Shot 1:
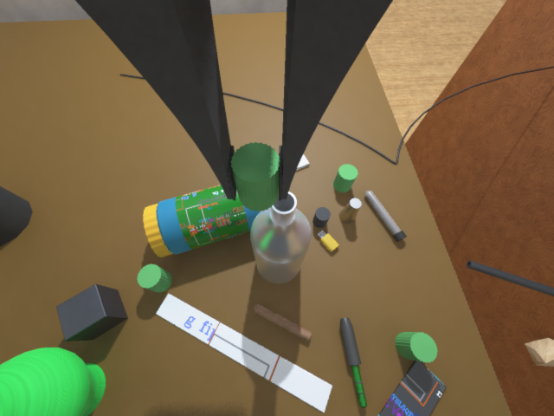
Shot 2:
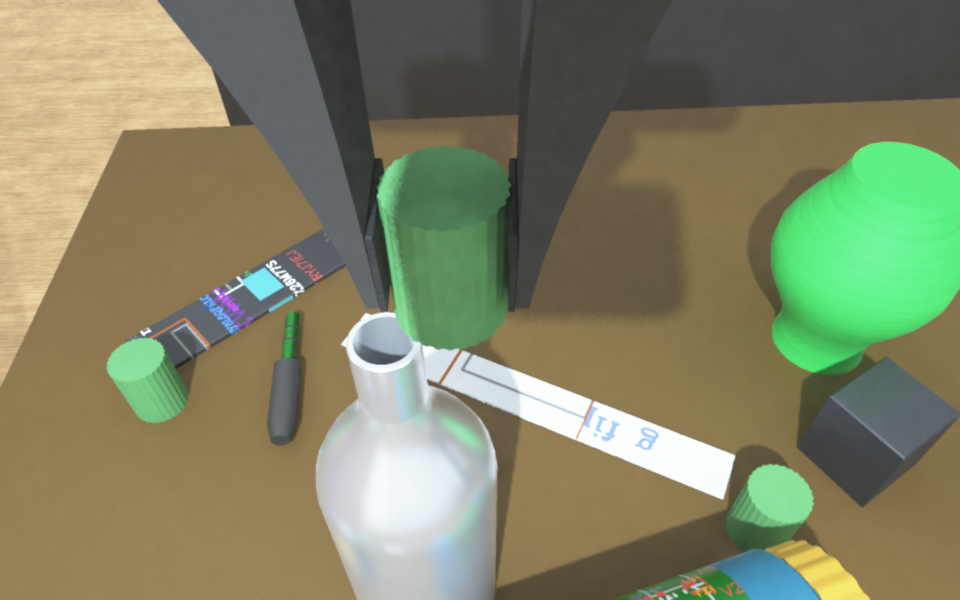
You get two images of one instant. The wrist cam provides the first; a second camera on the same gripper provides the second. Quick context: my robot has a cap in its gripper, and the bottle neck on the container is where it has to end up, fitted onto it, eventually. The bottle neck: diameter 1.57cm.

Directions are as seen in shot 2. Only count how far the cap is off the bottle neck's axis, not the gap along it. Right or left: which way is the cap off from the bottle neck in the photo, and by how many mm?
Right, 14 mm
